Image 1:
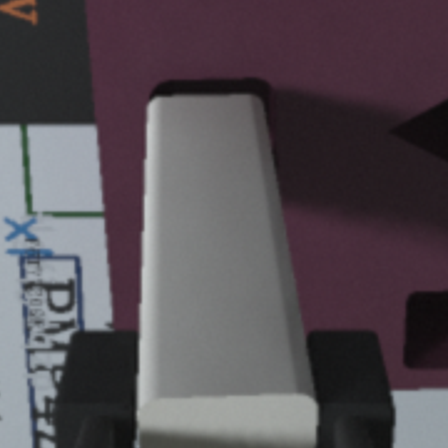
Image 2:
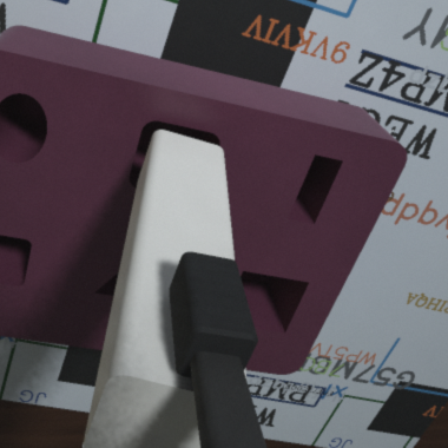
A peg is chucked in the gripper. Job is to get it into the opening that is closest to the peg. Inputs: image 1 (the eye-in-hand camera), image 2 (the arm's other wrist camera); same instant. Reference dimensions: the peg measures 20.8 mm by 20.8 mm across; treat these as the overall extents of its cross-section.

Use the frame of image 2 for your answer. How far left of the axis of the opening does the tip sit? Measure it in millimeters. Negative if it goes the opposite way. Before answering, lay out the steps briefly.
Tip at [179, 168], opening at [174, 161]
Gap along the axis ≈ 5.8 mm
Pushed straight in, it lands at [178, 158]
Its miss has a component of 4.9 px right
Scale that way ≈ 3.36 px/mm
Offset = 4.9 / 3.36 = 1.5 mm
=> -1.5
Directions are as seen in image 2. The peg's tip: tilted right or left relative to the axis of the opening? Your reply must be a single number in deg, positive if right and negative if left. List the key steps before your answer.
Tip at [179, 168]
50 mm back along its center line: [170, 311]
If it were straight, that would be at [197, 308]
The difference has a component of 27.2 px left
At about 5.33 px/mm, that's 27.2 / 5.33 = 5.1 mm
Its tail end leans asin(5.1 / 50) = 6° that way, so its tip points right
=> +6
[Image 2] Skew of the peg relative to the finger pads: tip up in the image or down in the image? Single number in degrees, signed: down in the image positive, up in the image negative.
-3
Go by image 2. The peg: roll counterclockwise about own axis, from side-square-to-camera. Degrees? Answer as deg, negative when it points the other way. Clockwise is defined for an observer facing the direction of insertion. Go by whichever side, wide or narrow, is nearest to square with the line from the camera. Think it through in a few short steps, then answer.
Across its tip, its midline runs from [145, 158] to [214, 178]
Square to the camera, that would run from [143, 165] to [216, 170]
So it's rolled about 14° clockwise
=> -14
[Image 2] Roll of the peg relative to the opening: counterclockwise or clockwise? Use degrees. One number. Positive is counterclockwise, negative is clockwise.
-2
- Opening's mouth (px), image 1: [214, 136]
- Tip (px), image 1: [206, 145]
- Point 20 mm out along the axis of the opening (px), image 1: [214, 187]
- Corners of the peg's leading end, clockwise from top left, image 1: [147, 97], [263, 94], [261, 191], [151, 194]
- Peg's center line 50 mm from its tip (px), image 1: [218, 333]
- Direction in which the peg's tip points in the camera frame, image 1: [-0.05, -0.46, 0.89]
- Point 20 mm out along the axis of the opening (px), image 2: [178, 201]
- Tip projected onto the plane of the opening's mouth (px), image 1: [206, 132]
